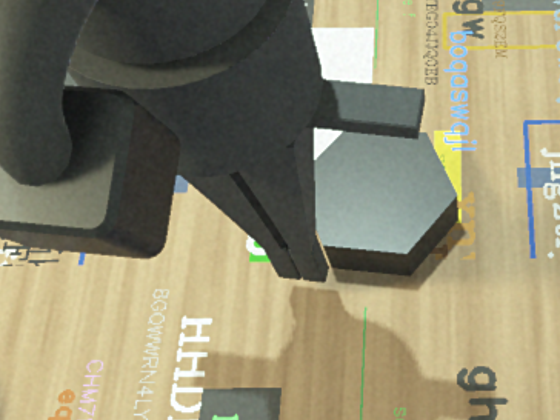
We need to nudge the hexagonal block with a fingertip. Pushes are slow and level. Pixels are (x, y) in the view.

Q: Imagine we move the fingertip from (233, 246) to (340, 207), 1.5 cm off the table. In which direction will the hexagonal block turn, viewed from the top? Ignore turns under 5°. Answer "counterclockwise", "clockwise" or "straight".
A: straight

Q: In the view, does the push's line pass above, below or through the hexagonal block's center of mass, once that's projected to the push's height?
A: Through it

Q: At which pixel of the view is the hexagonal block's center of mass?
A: (379, 200)

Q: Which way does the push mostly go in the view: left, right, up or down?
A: right
